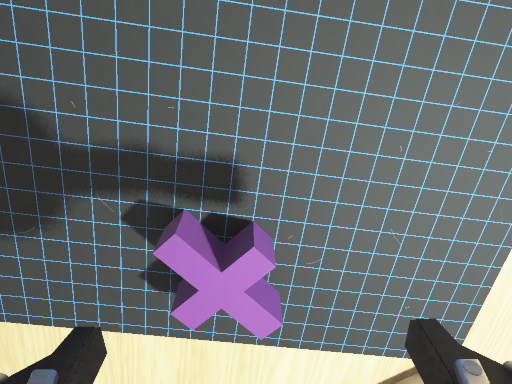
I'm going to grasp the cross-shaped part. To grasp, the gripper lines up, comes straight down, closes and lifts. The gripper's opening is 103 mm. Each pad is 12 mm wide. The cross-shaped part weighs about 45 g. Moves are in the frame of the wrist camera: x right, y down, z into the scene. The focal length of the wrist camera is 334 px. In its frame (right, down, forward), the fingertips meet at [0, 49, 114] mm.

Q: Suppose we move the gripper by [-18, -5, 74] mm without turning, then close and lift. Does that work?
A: Yes

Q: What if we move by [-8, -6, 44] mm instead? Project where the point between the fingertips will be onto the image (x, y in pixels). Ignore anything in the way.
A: [239, 283]

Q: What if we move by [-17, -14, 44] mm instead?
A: [219, 266]

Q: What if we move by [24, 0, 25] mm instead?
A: [314, 310]
